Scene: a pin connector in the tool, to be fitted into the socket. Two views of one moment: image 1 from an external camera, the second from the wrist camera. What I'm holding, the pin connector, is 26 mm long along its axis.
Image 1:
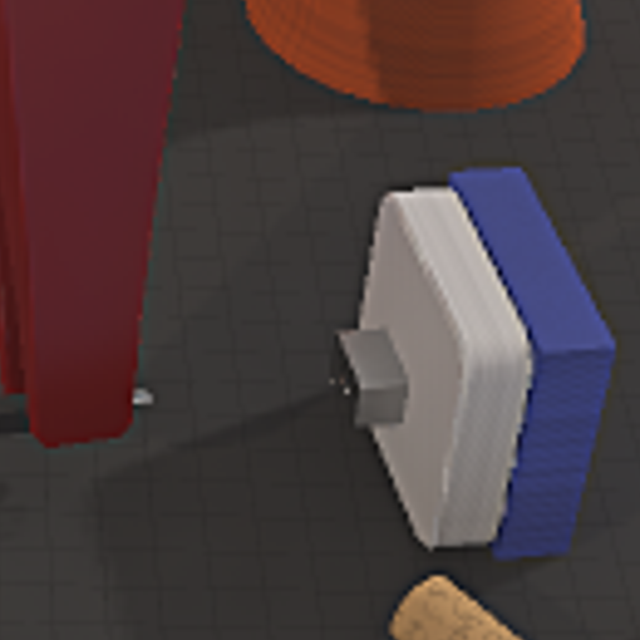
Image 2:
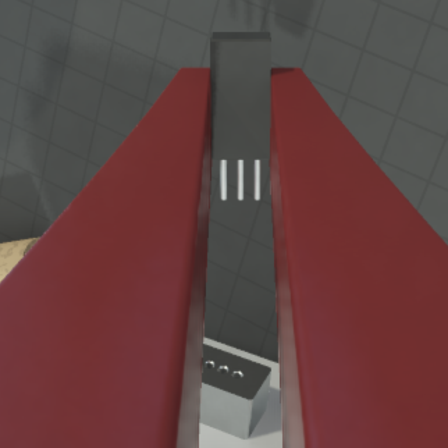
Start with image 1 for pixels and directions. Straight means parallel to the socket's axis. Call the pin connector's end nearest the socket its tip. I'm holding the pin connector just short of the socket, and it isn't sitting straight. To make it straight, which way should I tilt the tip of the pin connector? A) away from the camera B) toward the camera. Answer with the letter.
B
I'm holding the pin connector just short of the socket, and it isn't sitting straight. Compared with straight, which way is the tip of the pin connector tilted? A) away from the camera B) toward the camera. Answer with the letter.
A
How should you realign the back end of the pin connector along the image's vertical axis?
Tilt it up
